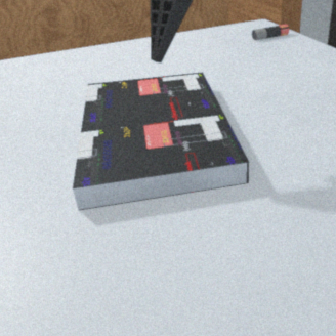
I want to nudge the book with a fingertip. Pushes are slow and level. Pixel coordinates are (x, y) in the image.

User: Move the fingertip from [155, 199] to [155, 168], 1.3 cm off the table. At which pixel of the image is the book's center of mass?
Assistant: [154, 125]

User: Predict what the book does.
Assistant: It slides along with almost no turn.
